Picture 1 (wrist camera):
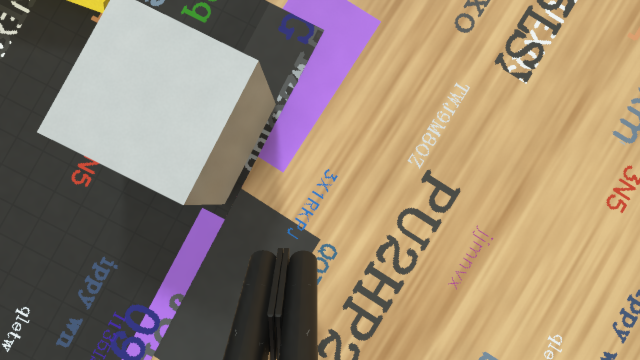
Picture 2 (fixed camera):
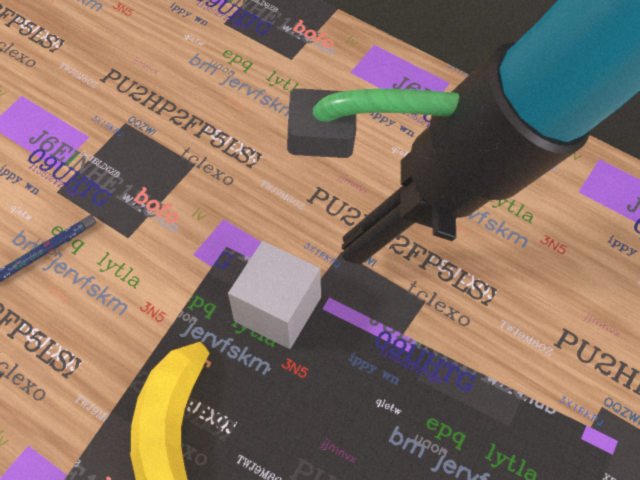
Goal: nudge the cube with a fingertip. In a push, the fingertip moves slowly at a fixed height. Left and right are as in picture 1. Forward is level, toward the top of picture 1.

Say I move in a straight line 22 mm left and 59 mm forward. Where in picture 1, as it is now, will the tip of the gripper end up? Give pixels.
(222, 99)

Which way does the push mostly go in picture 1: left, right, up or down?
up

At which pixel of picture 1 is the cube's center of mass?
(179, 115)

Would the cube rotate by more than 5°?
Yes.
